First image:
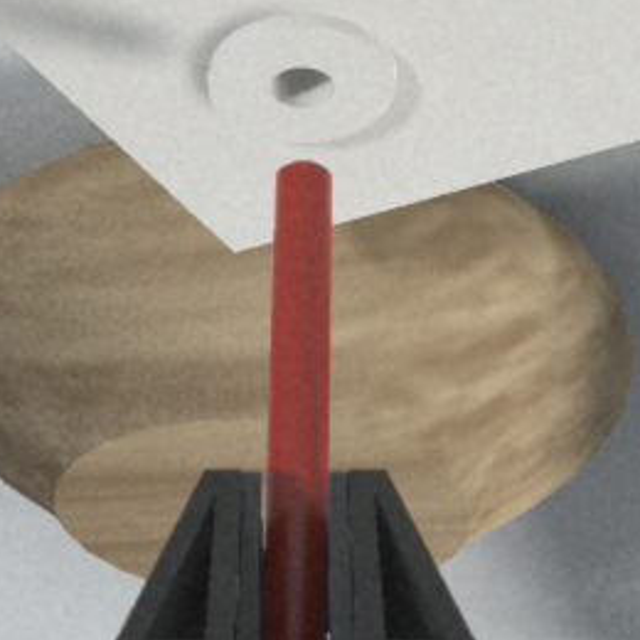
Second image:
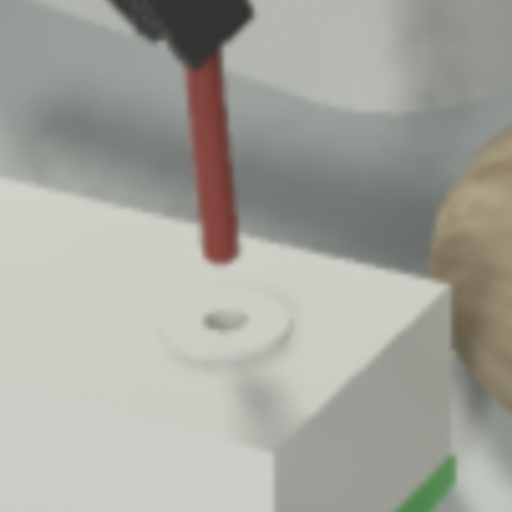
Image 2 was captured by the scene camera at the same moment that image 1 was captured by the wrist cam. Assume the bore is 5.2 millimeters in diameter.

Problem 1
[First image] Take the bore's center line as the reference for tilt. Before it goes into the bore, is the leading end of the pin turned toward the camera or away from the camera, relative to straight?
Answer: away
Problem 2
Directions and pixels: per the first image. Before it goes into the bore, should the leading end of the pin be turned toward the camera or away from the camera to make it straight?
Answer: toward
